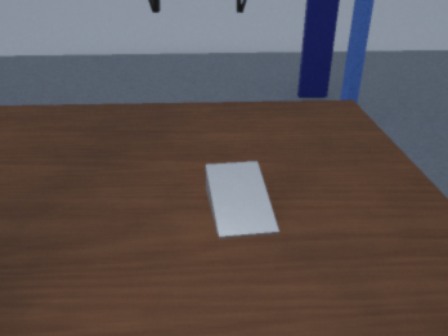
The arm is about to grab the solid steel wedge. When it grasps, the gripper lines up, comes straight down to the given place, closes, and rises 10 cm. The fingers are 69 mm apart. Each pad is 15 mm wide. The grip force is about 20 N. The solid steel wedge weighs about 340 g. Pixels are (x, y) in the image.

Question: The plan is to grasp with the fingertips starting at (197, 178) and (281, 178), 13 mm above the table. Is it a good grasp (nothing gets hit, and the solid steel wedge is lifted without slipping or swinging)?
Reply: Yes.
